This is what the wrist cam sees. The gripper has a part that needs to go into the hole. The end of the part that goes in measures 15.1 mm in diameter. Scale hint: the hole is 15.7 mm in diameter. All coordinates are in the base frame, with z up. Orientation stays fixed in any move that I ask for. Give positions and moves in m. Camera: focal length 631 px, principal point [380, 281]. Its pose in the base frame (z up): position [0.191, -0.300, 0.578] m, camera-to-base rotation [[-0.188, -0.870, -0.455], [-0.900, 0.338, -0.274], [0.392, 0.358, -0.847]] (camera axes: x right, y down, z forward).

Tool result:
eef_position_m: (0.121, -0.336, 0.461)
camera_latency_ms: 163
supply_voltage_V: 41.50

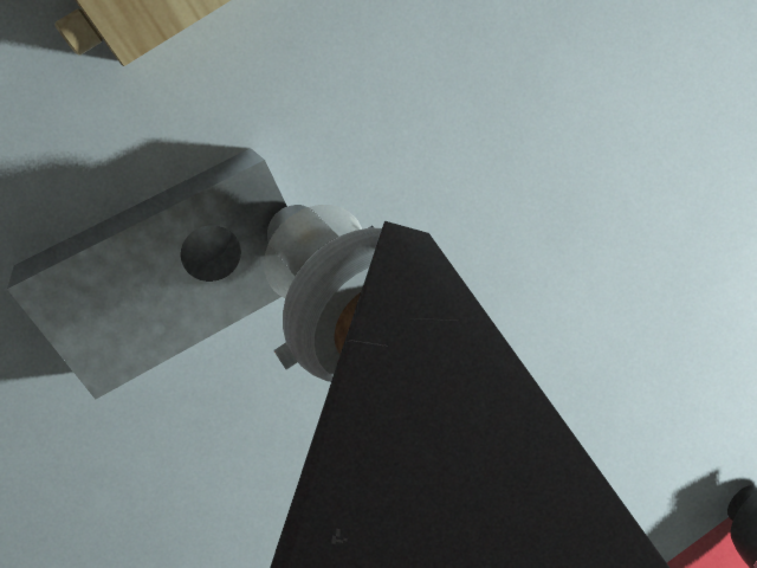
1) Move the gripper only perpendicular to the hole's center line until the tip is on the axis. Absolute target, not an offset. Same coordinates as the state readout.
(0.121, -0.314, 0.461)
